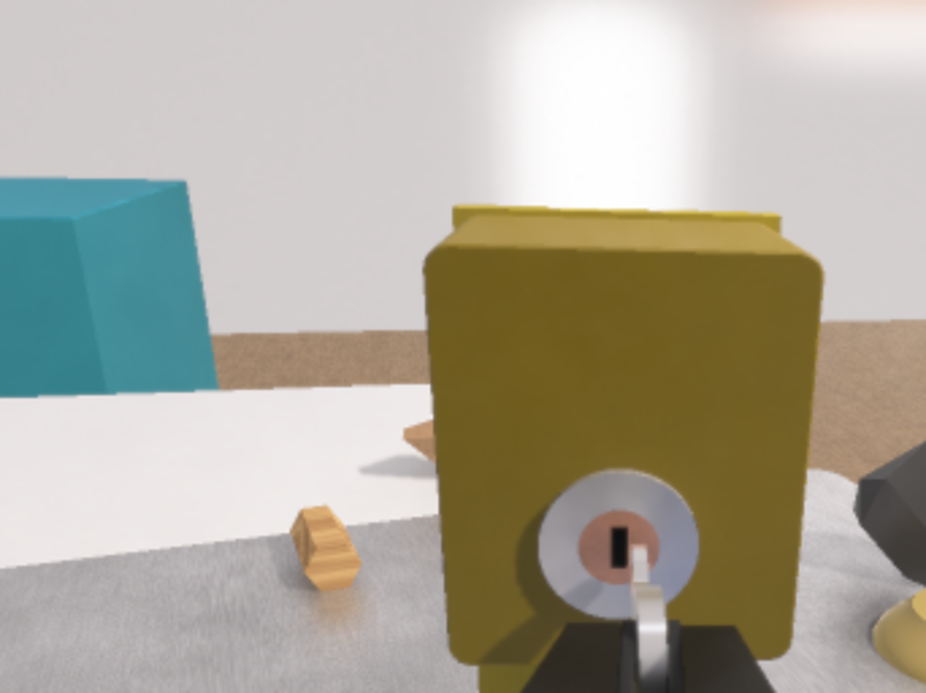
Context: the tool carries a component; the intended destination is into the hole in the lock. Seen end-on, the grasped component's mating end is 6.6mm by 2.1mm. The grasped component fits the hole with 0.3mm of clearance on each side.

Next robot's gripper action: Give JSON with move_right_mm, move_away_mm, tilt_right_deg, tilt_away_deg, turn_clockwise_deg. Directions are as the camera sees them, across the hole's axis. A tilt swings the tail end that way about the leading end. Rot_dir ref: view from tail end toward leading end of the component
{"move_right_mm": -2.7, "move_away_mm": -0.3, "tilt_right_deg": 0, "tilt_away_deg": -2, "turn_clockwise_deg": 0}

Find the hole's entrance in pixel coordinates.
(619, 548)

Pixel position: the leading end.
(637, 554)

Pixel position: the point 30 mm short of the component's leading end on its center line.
(648, 665)

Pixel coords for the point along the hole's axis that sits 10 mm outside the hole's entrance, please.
(621, 576)

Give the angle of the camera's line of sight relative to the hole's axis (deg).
25 degrees

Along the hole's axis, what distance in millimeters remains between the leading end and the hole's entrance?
2.4 mm

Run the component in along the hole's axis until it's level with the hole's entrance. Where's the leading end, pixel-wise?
(636, 547)
